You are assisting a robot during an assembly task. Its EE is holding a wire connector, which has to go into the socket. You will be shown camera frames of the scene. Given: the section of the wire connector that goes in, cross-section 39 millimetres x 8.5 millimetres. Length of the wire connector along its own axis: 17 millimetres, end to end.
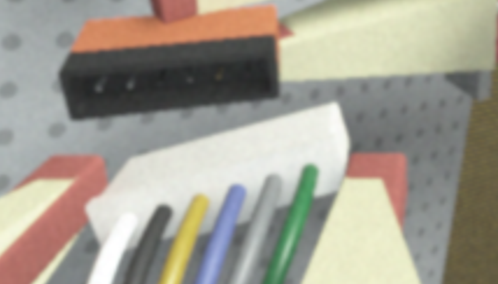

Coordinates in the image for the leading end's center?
(239, 150)

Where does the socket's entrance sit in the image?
(173, 85)

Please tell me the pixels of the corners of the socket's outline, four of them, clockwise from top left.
(67, 77), (267, 57), (271, 92), (77, 114)

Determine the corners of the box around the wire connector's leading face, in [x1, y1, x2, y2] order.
[127, 101, 349, 199]

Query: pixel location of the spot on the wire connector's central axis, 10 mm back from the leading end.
(228, 176)

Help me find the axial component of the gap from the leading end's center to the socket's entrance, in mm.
24

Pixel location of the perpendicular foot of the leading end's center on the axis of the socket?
(155, 158)

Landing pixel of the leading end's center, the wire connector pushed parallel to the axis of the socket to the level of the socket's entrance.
(245, 80)

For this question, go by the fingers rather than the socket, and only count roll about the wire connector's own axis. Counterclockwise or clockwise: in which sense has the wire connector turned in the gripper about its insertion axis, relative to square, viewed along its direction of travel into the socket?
Counterclockwise

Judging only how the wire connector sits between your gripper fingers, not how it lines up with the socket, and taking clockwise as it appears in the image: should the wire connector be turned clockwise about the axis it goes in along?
Yes

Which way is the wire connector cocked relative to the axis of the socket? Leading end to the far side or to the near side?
far side

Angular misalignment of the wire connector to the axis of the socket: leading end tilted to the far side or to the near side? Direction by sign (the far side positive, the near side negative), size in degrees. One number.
+11

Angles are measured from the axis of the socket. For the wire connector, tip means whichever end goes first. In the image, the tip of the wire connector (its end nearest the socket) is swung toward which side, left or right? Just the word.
right

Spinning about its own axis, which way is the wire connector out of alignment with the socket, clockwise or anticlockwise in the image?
It's out anticlockwise.
